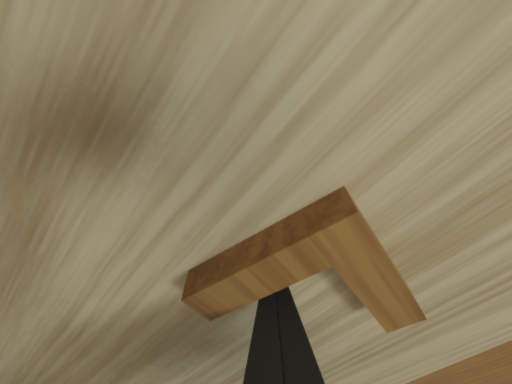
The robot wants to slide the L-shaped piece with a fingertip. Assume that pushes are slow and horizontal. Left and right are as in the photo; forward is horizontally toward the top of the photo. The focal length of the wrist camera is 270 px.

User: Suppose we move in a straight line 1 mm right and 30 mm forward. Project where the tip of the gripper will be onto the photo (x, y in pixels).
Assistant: [279, 240]

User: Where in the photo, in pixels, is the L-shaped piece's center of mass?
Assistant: [316, 268]

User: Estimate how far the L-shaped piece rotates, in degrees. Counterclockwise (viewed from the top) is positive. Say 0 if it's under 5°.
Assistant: -27
